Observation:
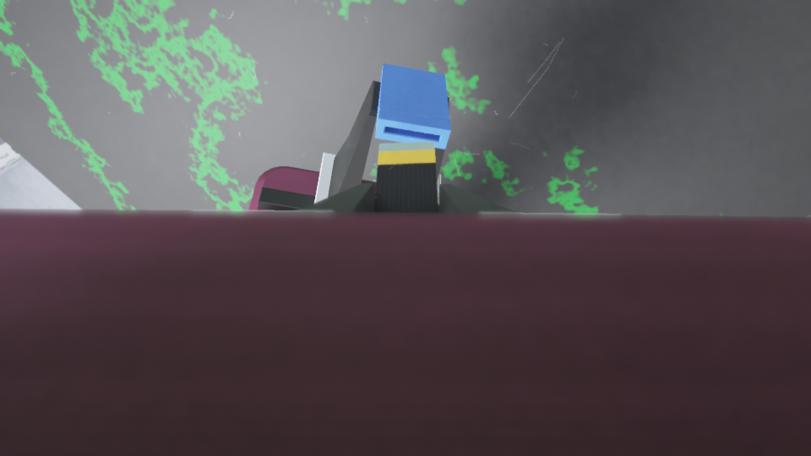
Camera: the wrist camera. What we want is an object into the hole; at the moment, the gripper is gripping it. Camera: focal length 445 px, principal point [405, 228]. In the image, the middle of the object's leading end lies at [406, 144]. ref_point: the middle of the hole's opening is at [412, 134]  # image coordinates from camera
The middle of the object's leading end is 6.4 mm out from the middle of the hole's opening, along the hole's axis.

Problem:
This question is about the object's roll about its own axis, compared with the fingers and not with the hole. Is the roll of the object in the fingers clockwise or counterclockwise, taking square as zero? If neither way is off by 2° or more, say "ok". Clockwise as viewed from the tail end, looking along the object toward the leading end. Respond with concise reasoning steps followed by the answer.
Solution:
Across its leading end, its midline runs from [379, 145] to [434, 143]
Square in the fingers, that would run from [379, 143] to [434, 144]
So it's rolled about 3° counterclockwise
Final answer: Counterclockwise

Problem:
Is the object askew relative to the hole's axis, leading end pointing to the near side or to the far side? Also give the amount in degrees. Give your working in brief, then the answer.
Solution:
If it were straight, the object would be seen about 36° from end-on
It's seen about 36° from end-on
Its tail end leans 36 - 36 = 0°
Final answer: 0°

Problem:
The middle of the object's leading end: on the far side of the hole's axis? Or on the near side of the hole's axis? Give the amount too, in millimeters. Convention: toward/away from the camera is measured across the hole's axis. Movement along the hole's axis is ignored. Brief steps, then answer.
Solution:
Leading end at [406, 144], hole at [412, 134]
Gap along the axis ≈ 6.4 mm
Pushed straight in, it lands at [406, 131]
Its miss has a component of 2.5 px to the near side
Scale that way ≈ 2.67 px/mm
Offset = 2.5 / 2.67 = 0.9 mm
Final answer: 0.9 mm to the near side

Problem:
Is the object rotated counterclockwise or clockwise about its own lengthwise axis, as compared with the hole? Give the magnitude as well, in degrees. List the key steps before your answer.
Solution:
Across its leading end, its midline runs from [379, 145] to [434, 143]
Matched to the hole, that would run from [379, 139] to [433, 148]
So it's rolled about 14° counterclockwise
Final answer: 14° counterclockwise
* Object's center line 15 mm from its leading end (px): [406, 176]
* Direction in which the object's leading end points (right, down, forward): [0.01, -0.73, 0.69]
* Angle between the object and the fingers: 28°
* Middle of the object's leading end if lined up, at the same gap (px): [412, 146]
